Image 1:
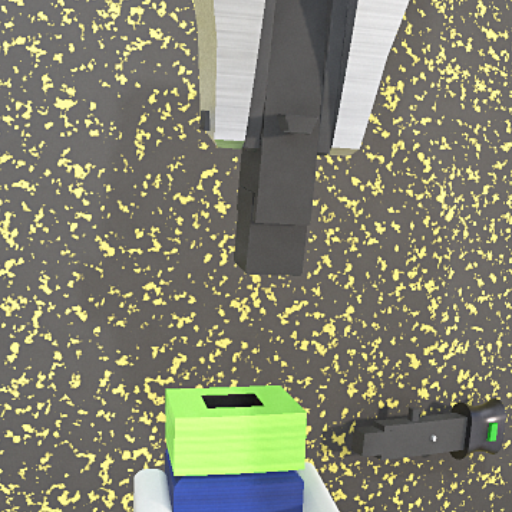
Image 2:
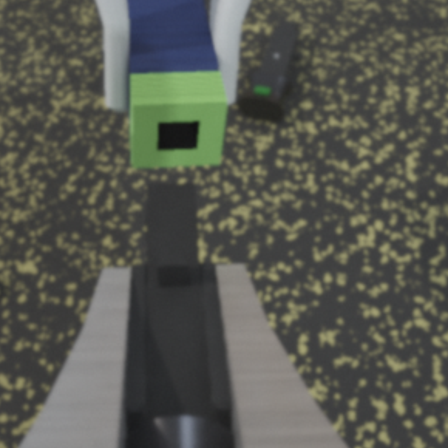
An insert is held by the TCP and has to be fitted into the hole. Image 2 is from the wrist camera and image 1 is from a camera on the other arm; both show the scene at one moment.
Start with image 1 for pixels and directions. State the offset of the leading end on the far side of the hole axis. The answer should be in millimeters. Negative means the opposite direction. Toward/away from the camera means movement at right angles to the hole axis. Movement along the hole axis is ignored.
-5
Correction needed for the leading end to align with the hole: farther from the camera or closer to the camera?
Farther
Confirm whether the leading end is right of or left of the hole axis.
Right
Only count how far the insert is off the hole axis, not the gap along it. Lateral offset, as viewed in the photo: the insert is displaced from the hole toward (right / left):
Right
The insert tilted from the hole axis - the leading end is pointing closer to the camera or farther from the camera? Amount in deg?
8° farther
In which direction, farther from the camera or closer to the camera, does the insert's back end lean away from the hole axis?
Closer
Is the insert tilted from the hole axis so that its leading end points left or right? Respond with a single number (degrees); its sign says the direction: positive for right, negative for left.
-6
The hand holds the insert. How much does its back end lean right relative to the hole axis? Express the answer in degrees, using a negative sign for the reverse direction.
6
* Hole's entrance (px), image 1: (231, 400)
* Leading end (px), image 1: (266, 269)
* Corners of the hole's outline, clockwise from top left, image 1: (200, 395), (254, 393), (264, 406), (207, 408)
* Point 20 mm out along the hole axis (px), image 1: (232, 238)
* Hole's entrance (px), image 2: (178, 136)
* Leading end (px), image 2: (170, 200)
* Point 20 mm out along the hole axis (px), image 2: (193, 246)
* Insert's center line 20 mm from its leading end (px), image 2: (175, 335)
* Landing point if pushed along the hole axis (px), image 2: (160, 112)
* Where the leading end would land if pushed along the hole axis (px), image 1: (265, 410)
